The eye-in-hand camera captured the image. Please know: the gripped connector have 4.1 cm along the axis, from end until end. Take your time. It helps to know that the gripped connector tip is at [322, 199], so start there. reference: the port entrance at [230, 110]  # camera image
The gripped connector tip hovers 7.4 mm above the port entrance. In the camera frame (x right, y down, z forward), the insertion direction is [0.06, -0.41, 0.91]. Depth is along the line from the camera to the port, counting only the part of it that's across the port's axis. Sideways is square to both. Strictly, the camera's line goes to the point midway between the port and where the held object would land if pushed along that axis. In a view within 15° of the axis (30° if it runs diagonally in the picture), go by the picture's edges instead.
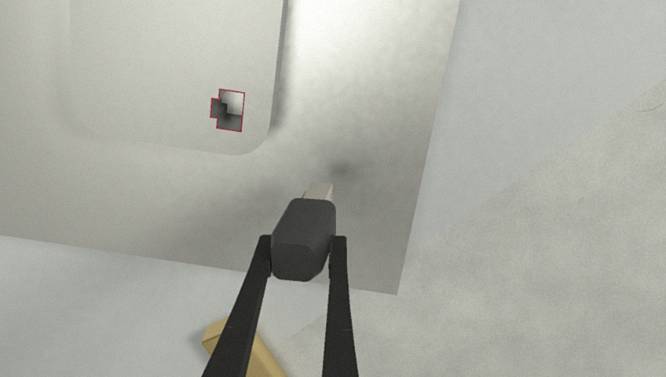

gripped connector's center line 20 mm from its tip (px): [309, 226]
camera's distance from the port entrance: 21.6 cm
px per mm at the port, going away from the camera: 3.0
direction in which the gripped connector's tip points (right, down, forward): [0.18, -0.39, 0.90]
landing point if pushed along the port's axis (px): [323, 189]
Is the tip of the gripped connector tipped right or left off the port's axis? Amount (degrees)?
7° right
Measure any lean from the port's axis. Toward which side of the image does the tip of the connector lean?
Right
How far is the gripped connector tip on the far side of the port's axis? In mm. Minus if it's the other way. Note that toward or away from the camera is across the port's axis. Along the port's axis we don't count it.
+14.7
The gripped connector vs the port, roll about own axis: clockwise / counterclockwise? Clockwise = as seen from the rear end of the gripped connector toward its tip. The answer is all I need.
counterclockwise
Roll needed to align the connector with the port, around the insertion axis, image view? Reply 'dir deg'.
cw 8
